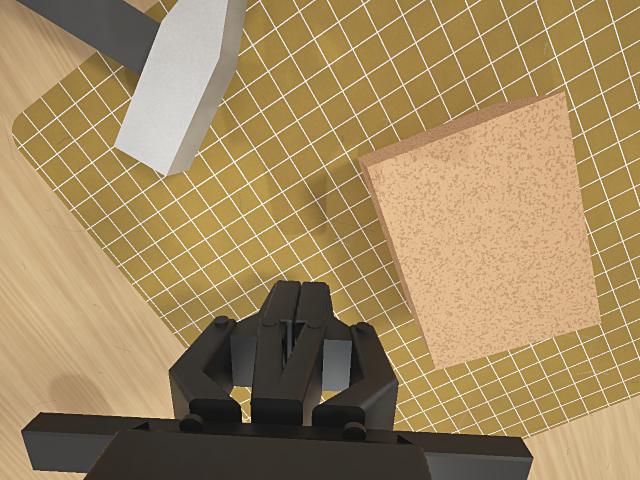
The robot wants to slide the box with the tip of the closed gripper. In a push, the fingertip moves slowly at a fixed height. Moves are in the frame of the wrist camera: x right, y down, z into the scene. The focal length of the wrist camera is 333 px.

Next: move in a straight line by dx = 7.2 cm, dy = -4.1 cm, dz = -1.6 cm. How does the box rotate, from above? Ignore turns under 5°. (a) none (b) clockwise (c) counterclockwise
b
